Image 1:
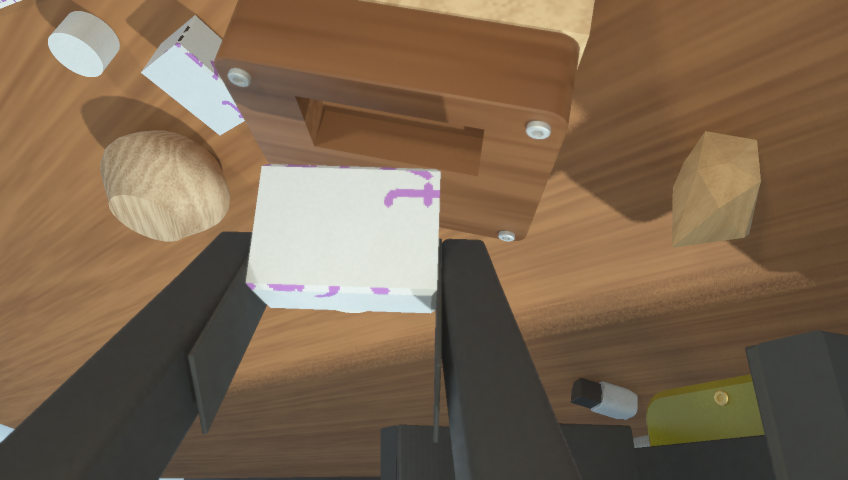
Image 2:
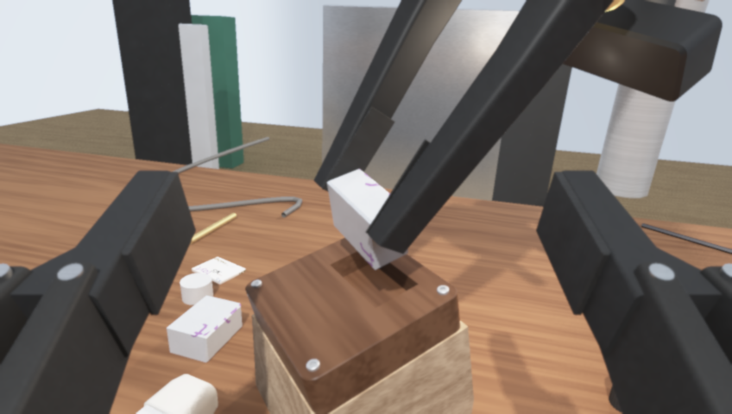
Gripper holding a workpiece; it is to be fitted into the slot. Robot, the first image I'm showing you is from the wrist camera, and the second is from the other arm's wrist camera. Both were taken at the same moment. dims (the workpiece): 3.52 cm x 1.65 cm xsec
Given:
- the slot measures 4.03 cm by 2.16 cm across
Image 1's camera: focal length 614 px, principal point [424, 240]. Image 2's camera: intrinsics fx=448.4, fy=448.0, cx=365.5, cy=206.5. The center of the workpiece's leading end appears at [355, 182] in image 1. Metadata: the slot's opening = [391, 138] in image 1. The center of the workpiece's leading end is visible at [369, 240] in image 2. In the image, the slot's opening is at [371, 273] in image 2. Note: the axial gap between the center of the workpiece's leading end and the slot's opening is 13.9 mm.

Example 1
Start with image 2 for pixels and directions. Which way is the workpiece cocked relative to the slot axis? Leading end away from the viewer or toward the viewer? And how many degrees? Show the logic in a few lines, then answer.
If it were straight, the workpiece would be seen about 58° from end-on
It's seen about 49° from end-on
Its back end leans 58 - 49 = 9° toward the viewer, so its leading end points away from the viewer
So: away, 9°
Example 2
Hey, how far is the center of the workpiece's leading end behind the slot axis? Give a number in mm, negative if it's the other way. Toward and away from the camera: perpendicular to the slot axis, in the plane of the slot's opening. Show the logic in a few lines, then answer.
Image 2: leading end at [369, 240], slot at [371, 273]
Image 1: leading end at [355, 182], slot at [391, 138]
Let g be the gap along the axis, d the offset away from image 2's camera, and s the offset to the right in image 2
s ≈ 2.0 mm
In image 2 it looks 14.5 mm out along the axis: 0.81 g + 0.59 d = 14.5
In image 1 it looks -5.0 mm across the axis (right is positive): -0.97 d + 0.25 s = -5.0
Solving: g = 13.8 mm, d = 5.7 mm
So: 5.7
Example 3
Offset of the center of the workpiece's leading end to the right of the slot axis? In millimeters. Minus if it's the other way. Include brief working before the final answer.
Leading end at [369, 240], slot at [371, 273]
Gap along the axis ≈ 13.9 mm
Pushed straight in, it lands at [374, 265]
Its miss has a component of 4.5 px to the right
Scale that way ≈ 2.23 px/mm
Offset = 4.5 / 2.23 = 2.0 mm
So: 2.0
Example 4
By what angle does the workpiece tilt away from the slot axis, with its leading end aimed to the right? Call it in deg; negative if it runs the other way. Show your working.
Leading end at [369, 240]
20 mm back along its center line: [365, 203]
If it were straight, that would be at [361, 200]
The difference has a component of 3.2 px to the right
At about 2.41 px/mm, that's 3.2 / 2.41 = 1.3 mm
Its back end leans asin(1.3 / 20) = 4° that way, so its leading end points to the left
So: -4
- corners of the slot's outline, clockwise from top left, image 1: [294, 95], [484, 129], [477, 176], [314, 146]
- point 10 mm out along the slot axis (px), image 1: [381, 178]
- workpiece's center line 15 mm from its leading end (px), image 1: [350, 249]
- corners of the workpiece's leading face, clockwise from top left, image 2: [337, 227], [363, 215], [405, 254], [375, 269]
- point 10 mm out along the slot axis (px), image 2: [367, 255]
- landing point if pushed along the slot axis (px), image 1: [371, 125]
